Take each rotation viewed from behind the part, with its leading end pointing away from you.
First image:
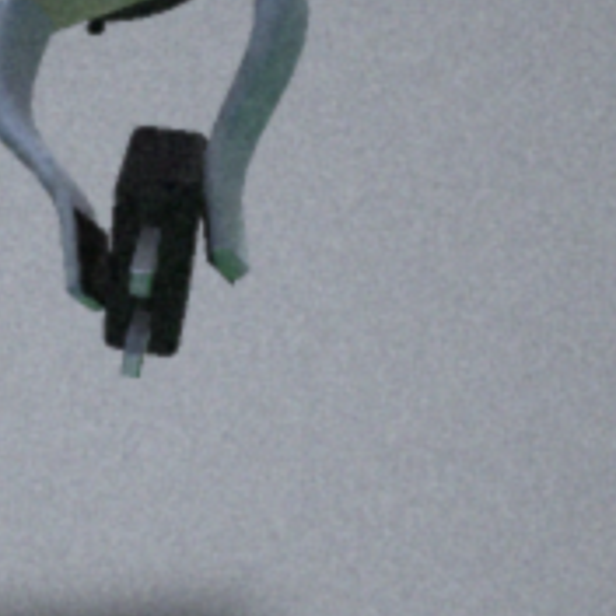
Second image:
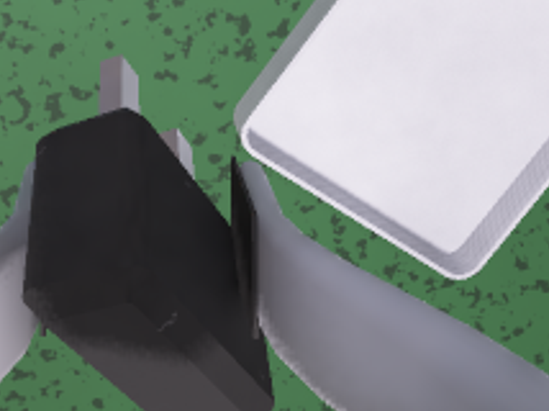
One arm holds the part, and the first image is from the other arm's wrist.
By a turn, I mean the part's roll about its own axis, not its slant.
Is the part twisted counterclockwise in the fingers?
yes
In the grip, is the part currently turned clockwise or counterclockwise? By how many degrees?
27 degrees counterclockwise
